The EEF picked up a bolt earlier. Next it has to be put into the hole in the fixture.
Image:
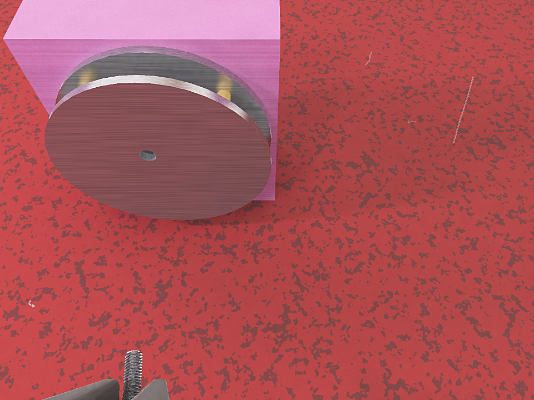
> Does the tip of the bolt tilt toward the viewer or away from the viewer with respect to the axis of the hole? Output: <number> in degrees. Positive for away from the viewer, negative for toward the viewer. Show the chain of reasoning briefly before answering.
Tip at [133, 353]
10 mm back along its center line: [131, 388]
If it were straight, that would be at [127, 390]
The difference has a component of 1.2 px toward the viewer
At about 0.59 px/mm, that's 1.2 / 0.59 = 2.0 mm
Its back end leans asin(2.0 / 10) = 12° that way, so its tip points away from the viewer
Final answer: 12
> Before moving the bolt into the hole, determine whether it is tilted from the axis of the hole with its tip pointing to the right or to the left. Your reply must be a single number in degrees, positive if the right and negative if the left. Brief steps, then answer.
Tip at [133, 353]
10 mm back along its center line: [131, 388]
If it were straight, that would be at [127, 390]
The difference has a component of 3.5 px to the right
At about 3.74 px/mm, that's 3.5 / 3.74 = 0.9 mm
Its back end leans asin(0.9 / 10) = 5° that way, so its tip points to the left
Final answer: -5
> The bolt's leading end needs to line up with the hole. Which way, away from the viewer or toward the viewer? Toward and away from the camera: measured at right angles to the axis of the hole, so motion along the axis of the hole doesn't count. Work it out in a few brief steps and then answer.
Tip at [133, 353], hole at [147, 155]
Gap along the axis ≈ 73.5 mm
Pushed straight in, it lands at [166, 155]
Its miss has a component of 4.1 px toward the viewer
Scale that way ≈ 1.58 px/mm
Offset = 4.1 / 1.58 = 2.6 mm
Final answer: Away
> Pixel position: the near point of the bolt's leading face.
[134, 350]
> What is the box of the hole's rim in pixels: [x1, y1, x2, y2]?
[139, 150, 156, 160]
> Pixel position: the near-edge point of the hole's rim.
[148, 150]
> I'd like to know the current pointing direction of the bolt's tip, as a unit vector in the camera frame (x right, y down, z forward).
[-0.15, -0.74, 0.66]
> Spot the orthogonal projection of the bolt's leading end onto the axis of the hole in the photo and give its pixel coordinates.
[110, 353]
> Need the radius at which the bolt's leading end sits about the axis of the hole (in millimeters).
7.1 mm
